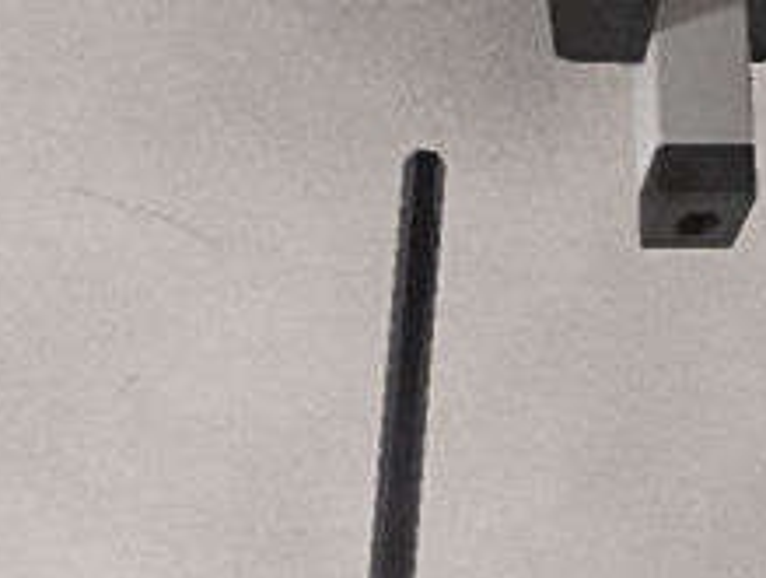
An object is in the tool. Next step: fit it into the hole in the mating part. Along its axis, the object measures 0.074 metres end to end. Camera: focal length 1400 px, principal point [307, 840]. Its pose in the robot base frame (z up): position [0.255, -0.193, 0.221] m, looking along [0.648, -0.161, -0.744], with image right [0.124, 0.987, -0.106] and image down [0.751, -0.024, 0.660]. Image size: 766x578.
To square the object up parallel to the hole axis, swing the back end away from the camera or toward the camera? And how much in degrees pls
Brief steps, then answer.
Tip at [424, 160]
30 mm back along its center line: [396, 523]
If it were straight, that would be at [429, 535]
The difference has a component of 12.2 px toward the camera
At about 5.49 px/mm, that's 12.2 / 5.49 = 2.2 mm
Its back end leans asin(2.2 / 30) = 4° that way, so its tip points away from the camera
Answer: away, 4 deg
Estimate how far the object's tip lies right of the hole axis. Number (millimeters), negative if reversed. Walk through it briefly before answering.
Tip at [424, 160], hole at [697, 225]
Gap along the axis ≈ 3.0 mm
Pushed straight in, it lands at [424, 125]
Its miss has a component of 269.7 px left
Scale that way ≈ 12.61 px/mm
Offset = 269.7 / 12.61 = 21.4 mm
Answer: -21.4
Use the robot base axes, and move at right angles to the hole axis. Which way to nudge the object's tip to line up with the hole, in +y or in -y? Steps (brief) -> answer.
Move right ≈ 21.4 mm, along [-0.03, 1.00, 0.02]
Move away from the camera ≈ 17.4 mm, along [0.77, 0.04, -0.63]
y: 21.4 × 1.0 + 17.4 × 0.04 = 22.1 mm
Answer: +y
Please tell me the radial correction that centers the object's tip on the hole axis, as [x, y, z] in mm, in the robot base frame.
[12.8, 22.0, -10.5]
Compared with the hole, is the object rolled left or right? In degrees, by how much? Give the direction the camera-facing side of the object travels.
Can't tell exactly from this view: somewhere between 18 deg left and 18 deg right. A closer look or another angle would help.
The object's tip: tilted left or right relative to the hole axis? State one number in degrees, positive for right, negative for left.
4
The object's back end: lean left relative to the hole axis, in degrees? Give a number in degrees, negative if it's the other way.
4
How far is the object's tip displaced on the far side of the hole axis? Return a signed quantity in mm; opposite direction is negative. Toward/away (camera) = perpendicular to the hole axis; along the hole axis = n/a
-17.4
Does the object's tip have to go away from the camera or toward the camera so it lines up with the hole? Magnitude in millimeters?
away, 17.4 mm
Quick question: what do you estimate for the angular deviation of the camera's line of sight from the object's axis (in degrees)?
51 deg
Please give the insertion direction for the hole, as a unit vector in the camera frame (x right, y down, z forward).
[0.00, -0.99, 0.16]
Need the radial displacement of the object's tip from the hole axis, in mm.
27.5 mm
